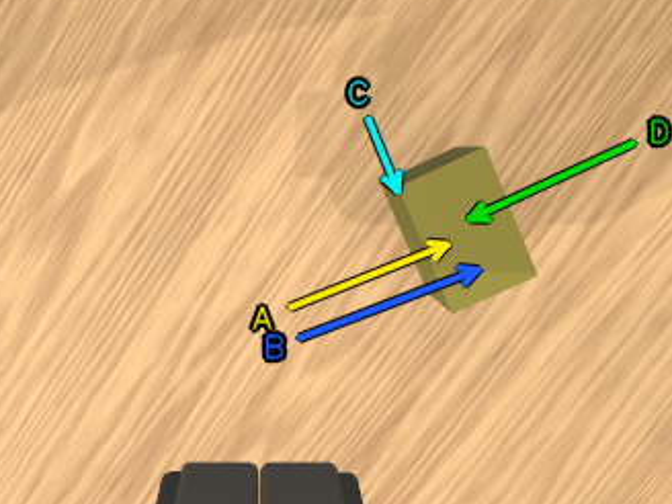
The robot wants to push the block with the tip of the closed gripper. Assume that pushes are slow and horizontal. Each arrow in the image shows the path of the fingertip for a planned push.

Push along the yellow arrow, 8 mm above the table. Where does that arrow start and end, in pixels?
From (290, 307) to (447, 244)

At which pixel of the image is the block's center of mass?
(454, 226)

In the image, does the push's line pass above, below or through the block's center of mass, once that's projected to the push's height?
Below it

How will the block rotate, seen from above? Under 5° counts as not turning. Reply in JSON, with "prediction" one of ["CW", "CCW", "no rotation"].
{"prediction": "CCW"}
